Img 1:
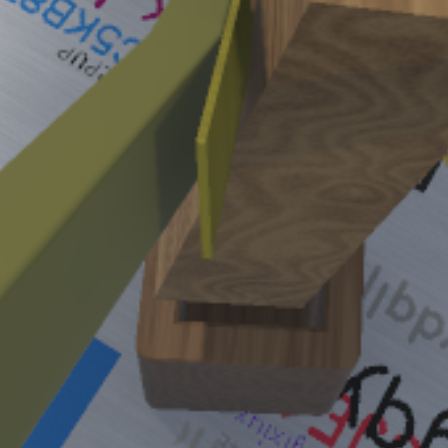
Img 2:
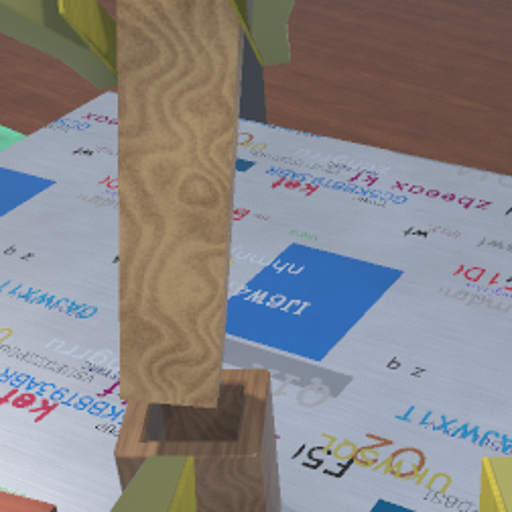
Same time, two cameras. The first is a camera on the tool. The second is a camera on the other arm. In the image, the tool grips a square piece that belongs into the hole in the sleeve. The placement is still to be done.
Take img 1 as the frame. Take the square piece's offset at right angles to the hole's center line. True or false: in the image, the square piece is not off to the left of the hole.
False
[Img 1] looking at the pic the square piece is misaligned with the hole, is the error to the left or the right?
to the left
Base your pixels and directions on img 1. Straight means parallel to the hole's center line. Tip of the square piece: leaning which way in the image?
Left
